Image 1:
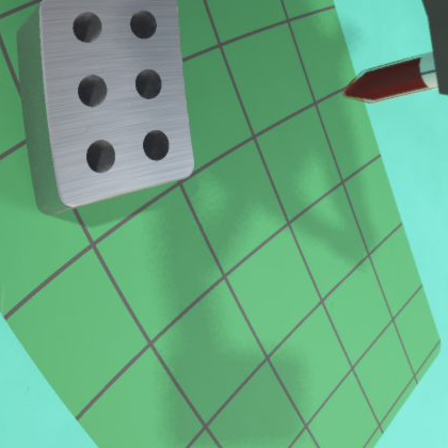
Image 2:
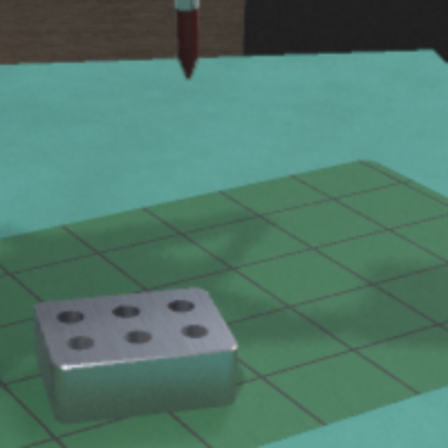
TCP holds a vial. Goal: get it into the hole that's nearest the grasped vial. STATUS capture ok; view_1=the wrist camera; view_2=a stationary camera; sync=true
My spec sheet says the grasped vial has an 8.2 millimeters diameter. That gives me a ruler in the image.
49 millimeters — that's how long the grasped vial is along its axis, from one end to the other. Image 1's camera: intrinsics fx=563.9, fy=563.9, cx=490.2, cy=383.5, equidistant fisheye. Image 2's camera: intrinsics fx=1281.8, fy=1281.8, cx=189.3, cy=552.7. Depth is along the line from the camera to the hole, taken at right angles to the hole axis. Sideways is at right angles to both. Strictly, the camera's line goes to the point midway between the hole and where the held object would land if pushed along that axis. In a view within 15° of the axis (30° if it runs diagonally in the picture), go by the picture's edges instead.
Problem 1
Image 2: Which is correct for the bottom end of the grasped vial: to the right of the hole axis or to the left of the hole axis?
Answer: right
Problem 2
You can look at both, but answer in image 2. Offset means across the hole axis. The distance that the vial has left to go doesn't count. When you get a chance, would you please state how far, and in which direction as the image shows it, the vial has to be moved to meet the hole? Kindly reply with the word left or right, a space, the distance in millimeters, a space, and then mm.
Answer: left 1.8 mm
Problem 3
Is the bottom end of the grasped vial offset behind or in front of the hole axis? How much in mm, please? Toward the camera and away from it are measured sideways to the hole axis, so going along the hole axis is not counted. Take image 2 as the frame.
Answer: in front, 0.8 mm
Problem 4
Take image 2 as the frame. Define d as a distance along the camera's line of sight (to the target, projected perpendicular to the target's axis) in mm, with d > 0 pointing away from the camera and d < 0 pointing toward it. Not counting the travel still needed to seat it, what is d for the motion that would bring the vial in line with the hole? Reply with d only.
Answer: 0.8
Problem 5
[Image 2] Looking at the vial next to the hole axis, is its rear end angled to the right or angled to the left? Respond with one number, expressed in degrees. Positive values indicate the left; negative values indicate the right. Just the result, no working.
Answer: 2
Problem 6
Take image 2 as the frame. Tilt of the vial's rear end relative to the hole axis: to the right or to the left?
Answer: left
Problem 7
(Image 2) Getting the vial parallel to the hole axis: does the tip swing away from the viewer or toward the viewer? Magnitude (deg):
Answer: toward, 2°
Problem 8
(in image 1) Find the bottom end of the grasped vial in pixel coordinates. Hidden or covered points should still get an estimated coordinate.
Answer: [344, 93]
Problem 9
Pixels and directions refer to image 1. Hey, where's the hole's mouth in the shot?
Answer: [156, 145]
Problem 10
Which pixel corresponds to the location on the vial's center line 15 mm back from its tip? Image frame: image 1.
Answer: [395, 79]
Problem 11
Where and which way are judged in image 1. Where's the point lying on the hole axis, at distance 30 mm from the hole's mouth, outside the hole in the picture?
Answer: [206, 127]
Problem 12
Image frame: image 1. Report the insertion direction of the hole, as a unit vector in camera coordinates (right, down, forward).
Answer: [-0.90, -0.12, 0.42]
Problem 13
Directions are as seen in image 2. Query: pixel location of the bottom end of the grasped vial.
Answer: [188, 79]
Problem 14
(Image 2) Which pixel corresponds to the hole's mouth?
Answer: [181, 306]
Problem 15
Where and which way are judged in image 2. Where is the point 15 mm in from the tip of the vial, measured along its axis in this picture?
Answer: [187, 35]
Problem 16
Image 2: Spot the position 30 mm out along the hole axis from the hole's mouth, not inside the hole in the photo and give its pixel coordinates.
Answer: [181, 232]
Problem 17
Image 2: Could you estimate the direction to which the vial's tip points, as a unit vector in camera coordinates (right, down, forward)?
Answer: [0.02, 0.78, 0.63]
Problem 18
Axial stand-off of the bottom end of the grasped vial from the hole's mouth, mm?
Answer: 86.3 mm
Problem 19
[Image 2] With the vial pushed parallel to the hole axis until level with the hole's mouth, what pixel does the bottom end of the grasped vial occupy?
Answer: [185, 307]
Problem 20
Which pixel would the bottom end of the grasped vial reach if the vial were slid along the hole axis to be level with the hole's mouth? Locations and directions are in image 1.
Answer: [153, 150]
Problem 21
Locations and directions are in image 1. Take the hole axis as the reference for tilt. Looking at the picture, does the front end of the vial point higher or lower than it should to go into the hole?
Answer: lower
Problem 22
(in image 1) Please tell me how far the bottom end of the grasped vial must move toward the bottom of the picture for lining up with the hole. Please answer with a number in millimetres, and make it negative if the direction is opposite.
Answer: -1.3
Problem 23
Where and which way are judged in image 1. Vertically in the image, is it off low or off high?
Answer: Low
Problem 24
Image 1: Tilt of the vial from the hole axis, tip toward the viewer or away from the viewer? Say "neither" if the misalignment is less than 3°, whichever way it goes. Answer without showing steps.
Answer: neither
